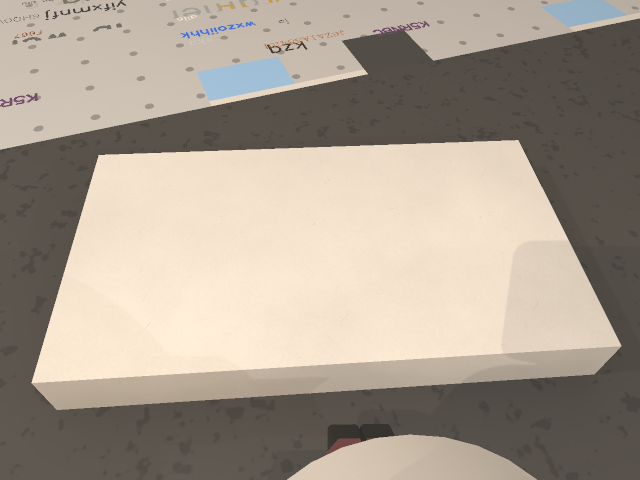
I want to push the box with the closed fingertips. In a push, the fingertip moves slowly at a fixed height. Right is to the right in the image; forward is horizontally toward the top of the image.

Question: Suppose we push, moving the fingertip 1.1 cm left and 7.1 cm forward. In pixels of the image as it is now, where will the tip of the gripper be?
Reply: [320, 247]

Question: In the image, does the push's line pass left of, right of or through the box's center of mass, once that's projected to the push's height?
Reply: Through it

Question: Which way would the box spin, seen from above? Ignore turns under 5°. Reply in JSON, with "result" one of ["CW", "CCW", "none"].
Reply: {"result": "none"}
